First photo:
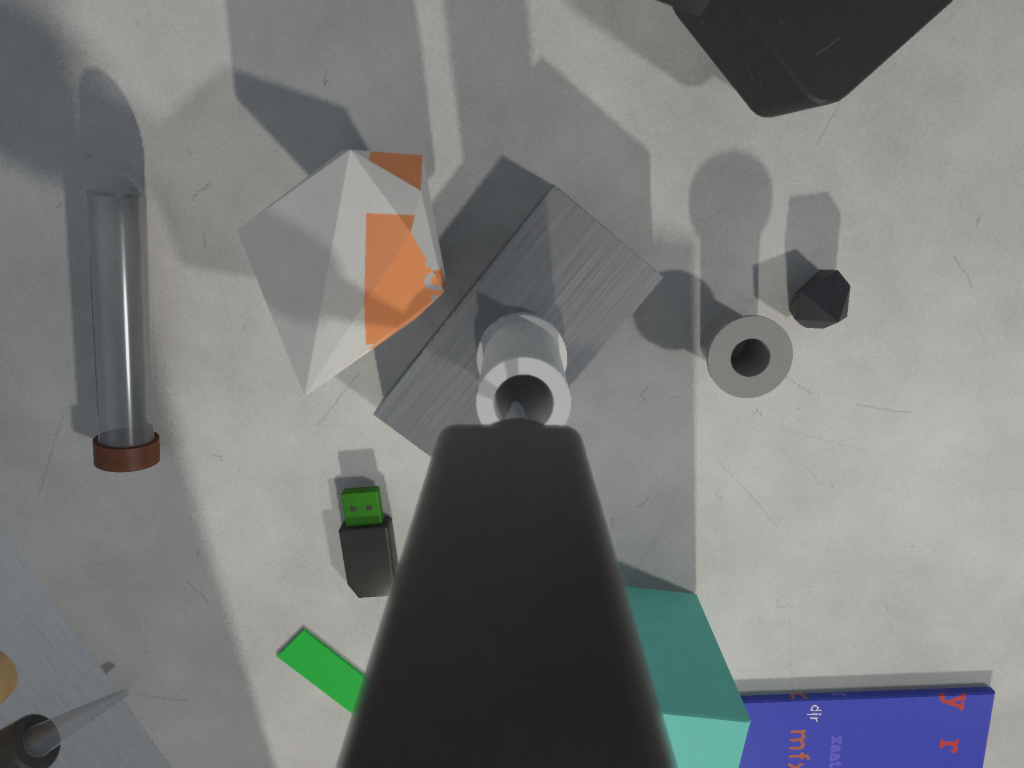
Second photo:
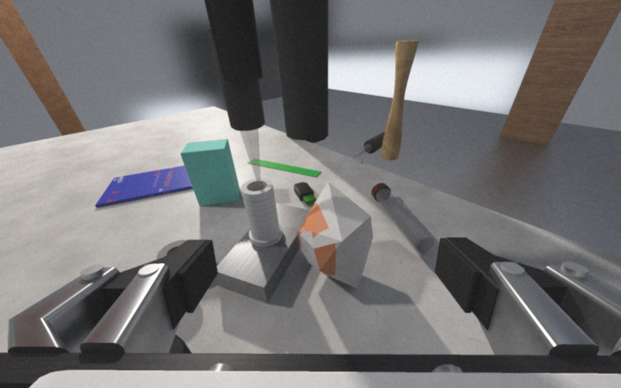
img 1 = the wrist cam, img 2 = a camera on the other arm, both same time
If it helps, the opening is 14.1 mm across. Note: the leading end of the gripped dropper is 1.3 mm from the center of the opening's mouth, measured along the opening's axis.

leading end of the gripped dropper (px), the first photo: [515, 406]
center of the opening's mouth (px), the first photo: [523, 403]
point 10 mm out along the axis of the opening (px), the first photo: [524, 417]
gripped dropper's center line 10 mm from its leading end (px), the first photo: [516, 419]
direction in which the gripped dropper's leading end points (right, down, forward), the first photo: [0.00, -0.25, 0.97]
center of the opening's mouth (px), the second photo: [256, 185]
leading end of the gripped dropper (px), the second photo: [259, 183]
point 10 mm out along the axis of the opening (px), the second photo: [254, 173]
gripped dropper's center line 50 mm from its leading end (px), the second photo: [245, 110]
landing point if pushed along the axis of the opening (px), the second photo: [259, 185]
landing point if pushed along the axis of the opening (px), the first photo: [515, 404]
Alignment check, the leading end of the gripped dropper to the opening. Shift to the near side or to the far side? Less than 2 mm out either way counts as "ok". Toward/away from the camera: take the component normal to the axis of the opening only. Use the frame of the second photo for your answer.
ok
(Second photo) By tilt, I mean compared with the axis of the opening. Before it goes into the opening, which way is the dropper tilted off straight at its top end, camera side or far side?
Camera side
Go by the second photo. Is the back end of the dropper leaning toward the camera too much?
Yes
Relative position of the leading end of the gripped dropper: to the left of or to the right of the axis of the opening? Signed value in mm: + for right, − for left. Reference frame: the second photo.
+1.8
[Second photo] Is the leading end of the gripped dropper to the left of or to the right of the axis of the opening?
right
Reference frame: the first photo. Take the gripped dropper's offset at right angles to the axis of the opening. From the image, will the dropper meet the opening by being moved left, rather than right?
No
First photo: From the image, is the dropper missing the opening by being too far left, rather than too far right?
Yes
